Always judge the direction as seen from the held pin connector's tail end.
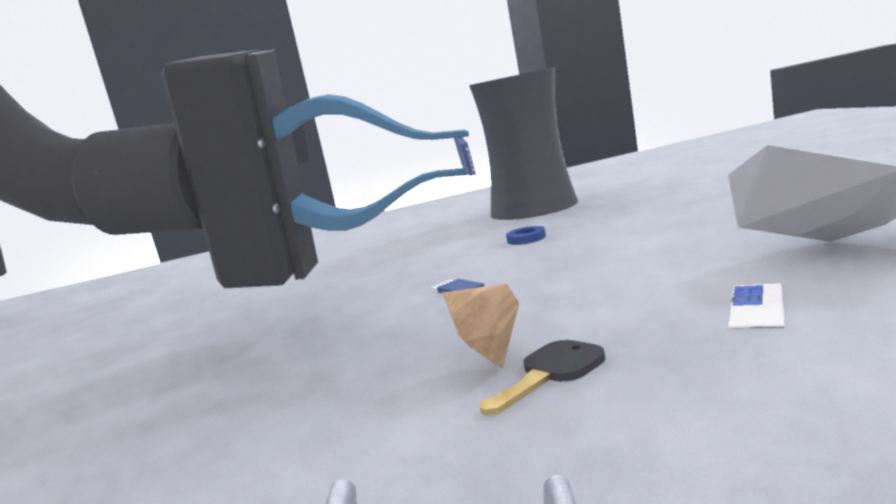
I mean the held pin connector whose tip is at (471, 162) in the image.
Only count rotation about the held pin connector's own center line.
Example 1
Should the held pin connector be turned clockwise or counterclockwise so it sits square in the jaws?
Counterclockwise
